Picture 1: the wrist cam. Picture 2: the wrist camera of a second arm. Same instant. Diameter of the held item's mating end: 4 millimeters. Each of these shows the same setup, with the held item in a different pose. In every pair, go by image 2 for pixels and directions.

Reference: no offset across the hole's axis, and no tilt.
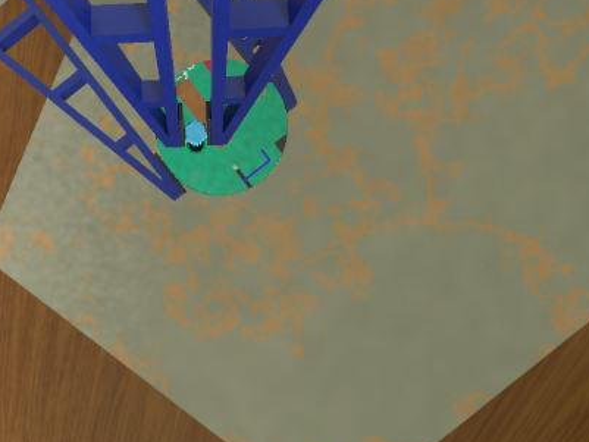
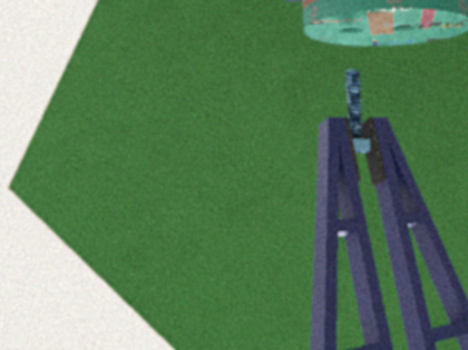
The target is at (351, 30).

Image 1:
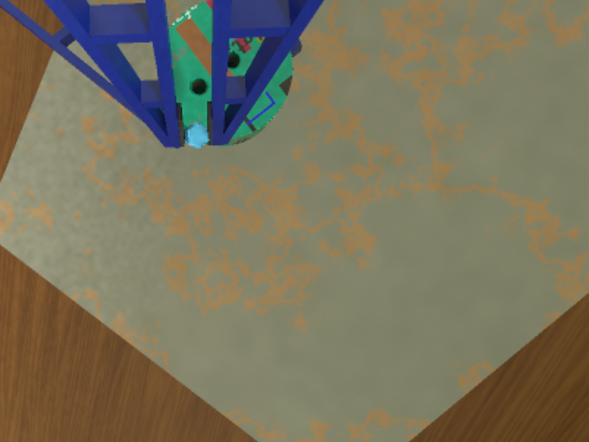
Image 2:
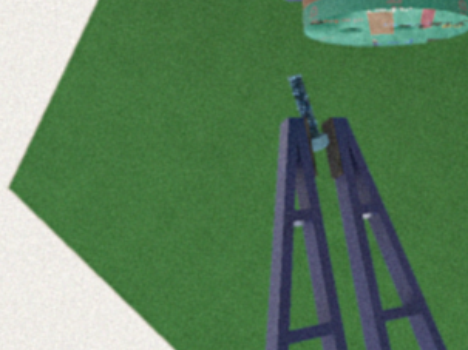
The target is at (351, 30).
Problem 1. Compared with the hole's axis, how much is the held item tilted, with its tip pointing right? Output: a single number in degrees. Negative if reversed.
-14.7
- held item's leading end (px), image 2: (294, 76)
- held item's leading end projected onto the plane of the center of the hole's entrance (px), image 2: (293, 40)

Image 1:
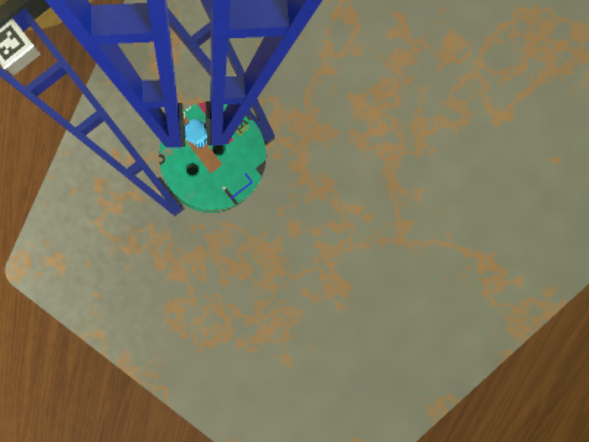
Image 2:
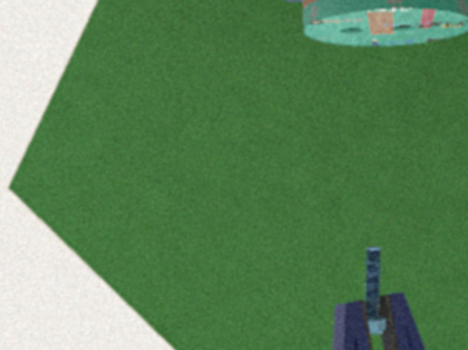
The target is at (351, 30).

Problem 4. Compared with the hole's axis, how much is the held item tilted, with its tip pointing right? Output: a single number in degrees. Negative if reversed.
4.0
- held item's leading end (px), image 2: (373, 247)
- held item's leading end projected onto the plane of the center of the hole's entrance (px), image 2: (364, 31)
